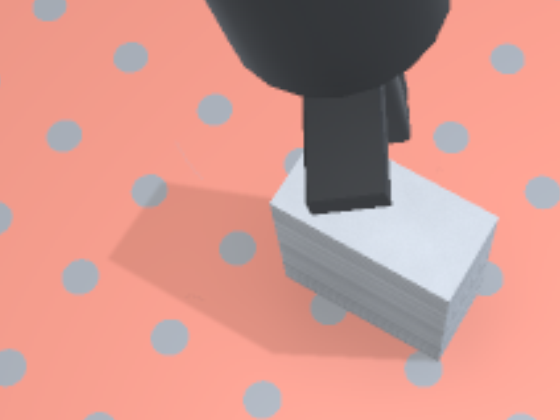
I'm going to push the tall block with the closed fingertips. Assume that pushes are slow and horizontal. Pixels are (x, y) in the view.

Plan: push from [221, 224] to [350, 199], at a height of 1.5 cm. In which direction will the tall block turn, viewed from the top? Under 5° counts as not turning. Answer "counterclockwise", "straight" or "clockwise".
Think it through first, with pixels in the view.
In the view, it goes mostly right.
The center of mass is at [383, 249]. Projected to the push's height, it's at [383, 269].
The push's line passes above the center of mass.
Pushing right, above the center of mass, turns it clockwise.
Answer: clockwise
